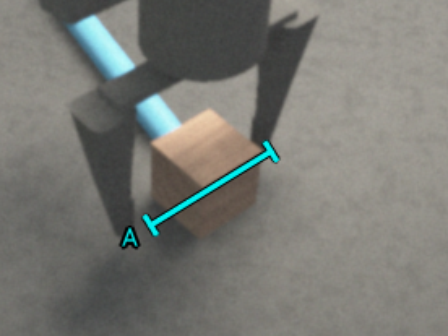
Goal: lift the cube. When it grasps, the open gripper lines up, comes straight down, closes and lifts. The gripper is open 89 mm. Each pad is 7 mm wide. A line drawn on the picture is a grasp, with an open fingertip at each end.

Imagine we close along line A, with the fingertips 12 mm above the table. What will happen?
It's held firmly, and lifts cleanly.
